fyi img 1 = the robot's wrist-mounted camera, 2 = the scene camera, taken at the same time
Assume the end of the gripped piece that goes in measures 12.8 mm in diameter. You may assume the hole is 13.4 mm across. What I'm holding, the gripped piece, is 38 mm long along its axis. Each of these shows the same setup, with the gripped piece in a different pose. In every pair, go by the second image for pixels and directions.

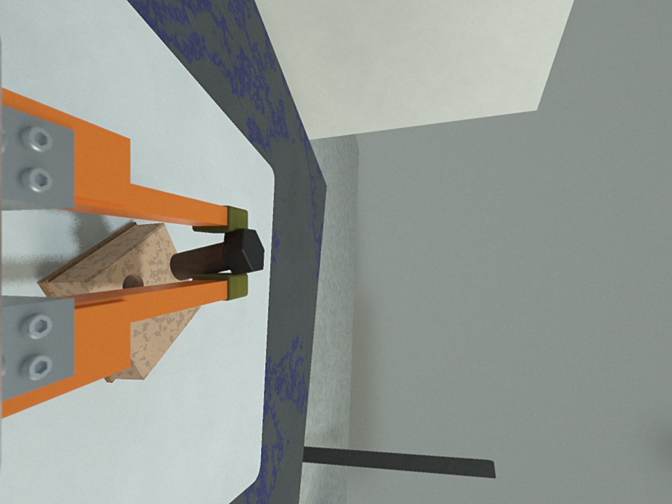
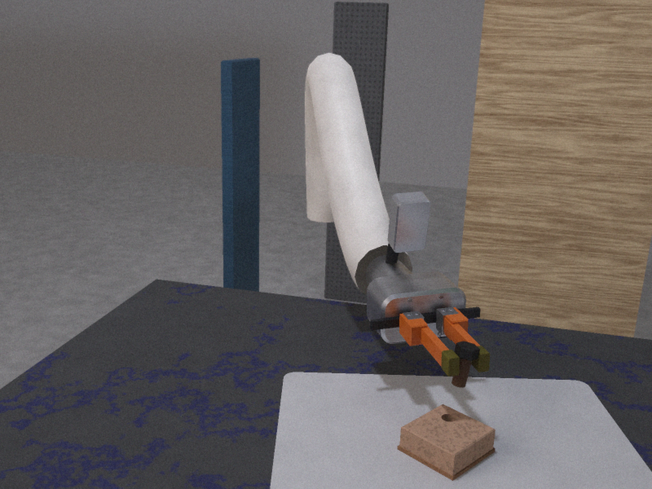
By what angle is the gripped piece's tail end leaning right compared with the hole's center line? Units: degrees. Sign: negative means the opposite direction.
+8

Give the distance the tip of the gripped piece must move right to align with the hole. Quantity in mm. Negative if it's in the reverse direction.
-5.7
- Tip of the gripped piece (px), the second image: x=458, y=384
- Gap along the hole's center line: 30.4 mm

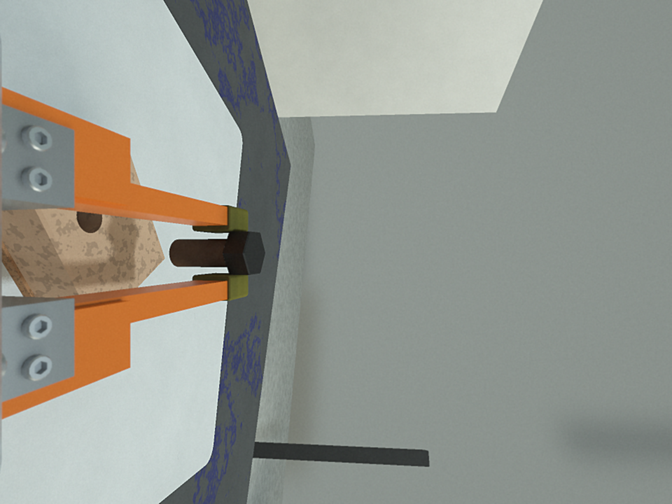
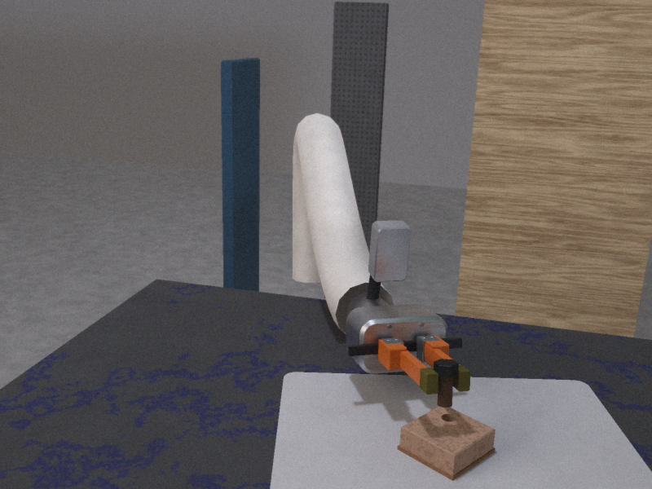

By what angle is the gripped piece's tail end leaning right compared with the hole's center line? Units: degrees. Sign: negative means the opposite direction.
-3

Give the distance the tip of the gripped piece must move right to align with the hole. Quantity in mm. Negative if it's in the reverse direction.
+4.5
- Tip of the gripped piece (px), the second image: x=444, y=404
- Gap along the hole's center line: 26.5 mm

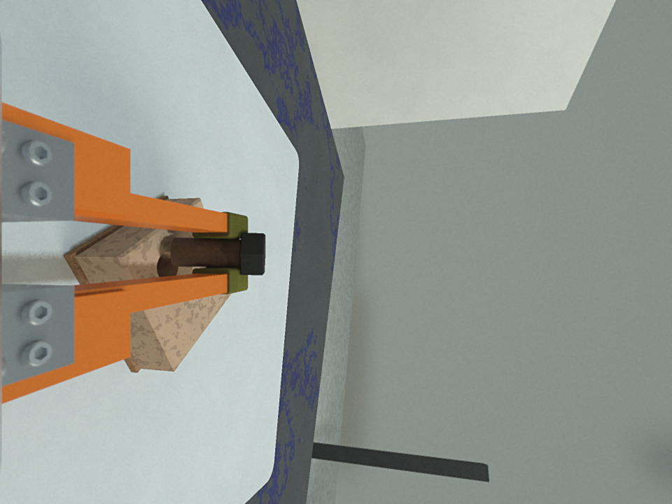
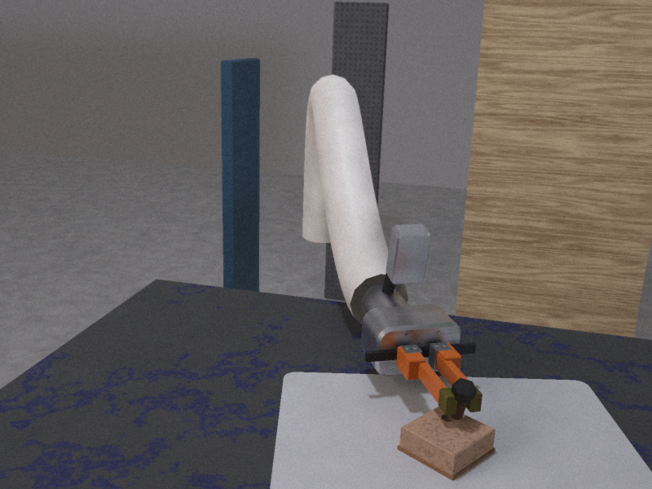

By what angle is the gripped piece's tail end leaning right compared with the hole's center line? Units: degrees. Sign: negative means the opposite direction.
+8

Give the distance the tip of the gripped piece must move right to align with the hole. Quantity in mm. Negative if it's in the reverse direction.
-6.0
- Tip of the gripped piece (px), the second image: x=455, y=414
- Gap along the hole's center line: 3.3 mm

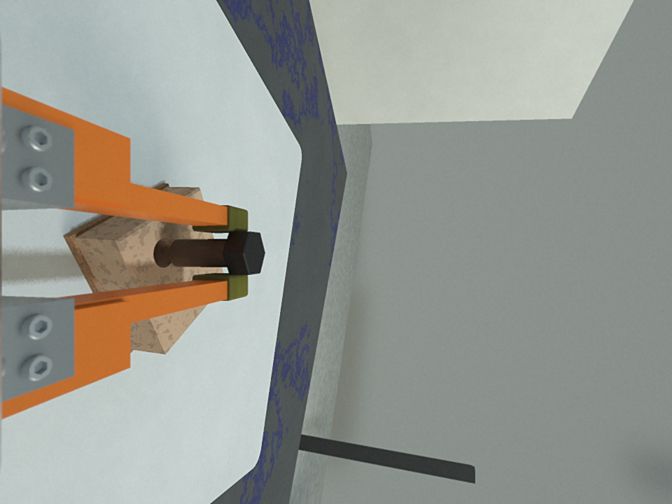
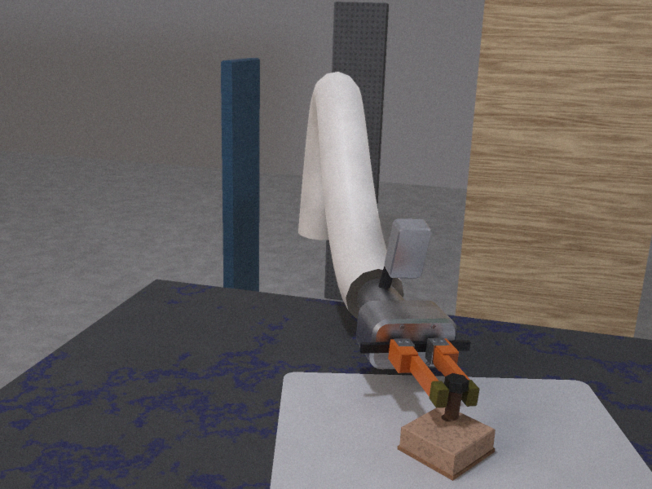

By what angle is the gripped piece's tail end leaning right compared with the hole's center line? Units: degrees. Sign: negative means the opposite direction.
+3

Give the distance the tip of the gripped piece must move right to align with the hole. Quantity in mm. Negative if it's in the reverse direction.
-2.1
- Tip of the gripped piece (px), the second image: x=451, y=416
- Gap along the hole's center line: 4.0 mm
